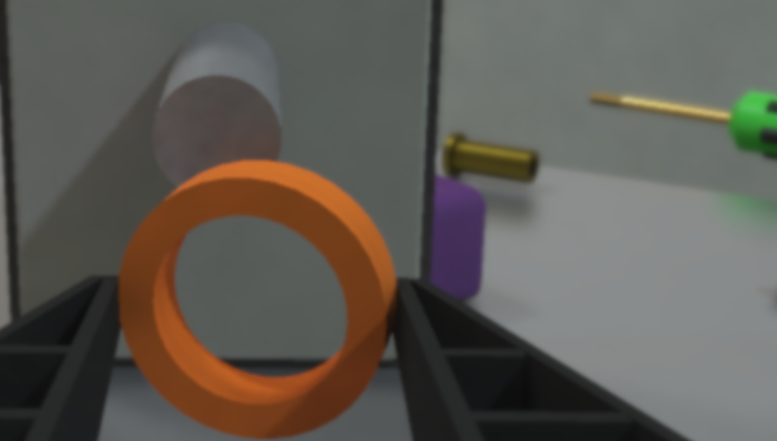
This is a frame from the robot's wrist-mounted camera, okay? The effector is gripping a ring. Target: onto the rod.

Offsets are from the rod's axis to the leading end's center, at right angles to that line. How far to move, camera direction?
10.6 mm toward the camera.
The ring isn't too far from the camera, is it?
Yes, it is.
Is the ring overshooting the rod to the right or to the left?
right
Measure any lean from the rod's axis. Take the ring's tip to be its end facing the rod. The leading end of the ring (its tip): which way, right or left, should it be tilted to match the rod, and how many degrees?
Left, 14.9°
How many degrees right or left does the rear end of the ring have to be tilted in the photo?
14.9° right.
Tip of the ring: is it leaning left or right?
Right.
